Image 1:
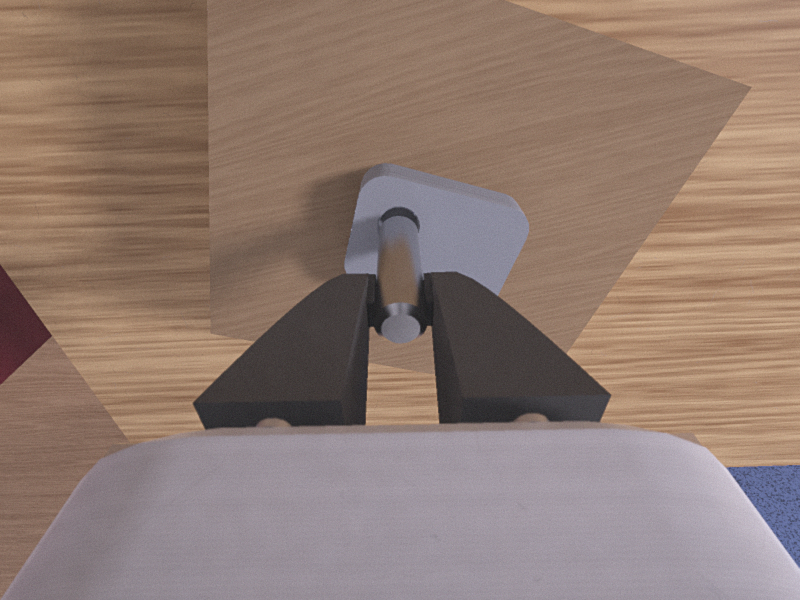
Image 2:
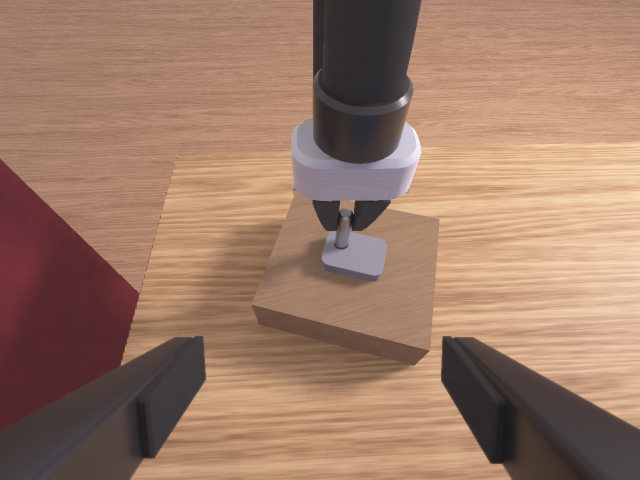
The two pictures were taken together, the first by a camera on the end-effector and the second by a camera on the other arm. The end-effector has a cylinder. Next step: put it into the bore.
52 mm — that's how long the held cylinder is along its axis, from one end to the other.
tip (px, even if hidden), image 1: (398, 231)
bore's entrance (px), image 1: (398, 226)
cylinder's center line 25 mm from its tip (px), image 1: (399, 270)
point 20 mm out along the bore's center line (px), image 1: (398, 254)
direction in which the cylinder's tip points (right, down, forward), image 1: [-0.01, -0.61, 0.79]
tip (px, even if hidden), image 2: (341, 242)
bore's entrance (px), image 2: (341, 243)
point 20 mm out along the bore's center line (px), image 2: (342, 232)
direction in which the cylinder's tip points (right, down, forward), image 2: [-0.01, 0.53, 0.85]
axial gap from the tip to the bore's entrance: 2.3 mm
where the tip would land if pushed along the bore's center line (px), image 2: (341, 244)
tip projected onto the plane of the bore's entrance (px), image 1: (398, 228)
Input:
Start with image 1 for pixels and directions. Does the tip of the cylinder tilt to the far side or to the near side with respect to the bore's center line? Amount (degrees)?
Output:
1.7° to the near side
